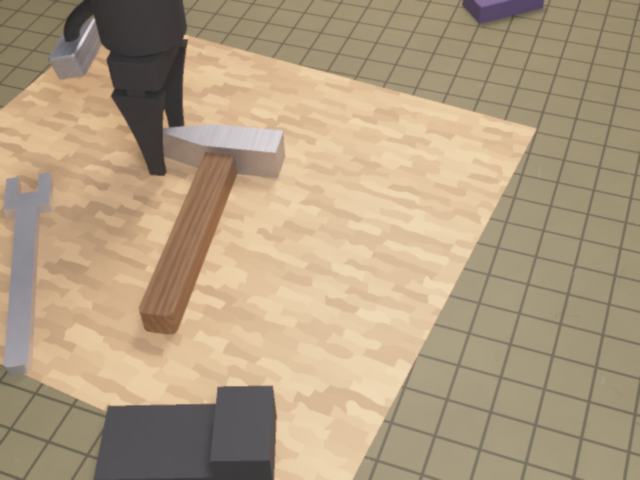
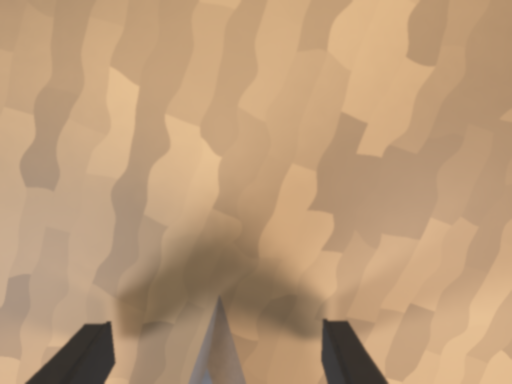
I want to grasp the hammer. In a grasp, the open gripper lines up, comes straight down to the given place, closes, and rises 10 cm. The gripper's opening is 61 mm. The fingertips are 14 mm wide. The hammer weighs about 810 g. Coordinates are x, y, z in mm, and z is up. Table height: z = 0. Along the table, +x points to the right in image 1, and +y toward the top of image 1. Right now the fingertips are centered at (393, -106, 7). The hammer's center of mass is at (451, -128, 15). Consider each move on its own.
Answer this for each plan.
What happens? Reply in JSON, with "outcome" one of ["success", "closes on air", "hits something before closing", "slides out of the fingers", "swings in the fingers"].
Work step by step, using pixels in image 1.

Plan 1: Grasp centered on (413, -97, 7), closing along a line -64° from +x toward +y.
Open fingertips: (179, 126) and (201, 162)
Their height above the table: 7 mm
Way in: a finger hits the hammer at (196, 143).
Answer: {"outcome": "hits something before closing"}

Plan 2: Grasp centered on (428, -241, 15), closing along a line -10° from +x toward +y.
Open fingertips: (154, 242) and (224, 249)
Their height above the table: 15 mm
Way in: clear.
The fingers overlap it by 8 mm from their tips.
Width at the pads: 27 mm
Once gripped, the pads press on it head-on.
Weight: about 810 g
Center of mass: (226, 157), 115 mm horizontally from the middle of where it's gripped
That's more twist than the pads can resist.
Answer: {"outcome": "swings in the fingers"}
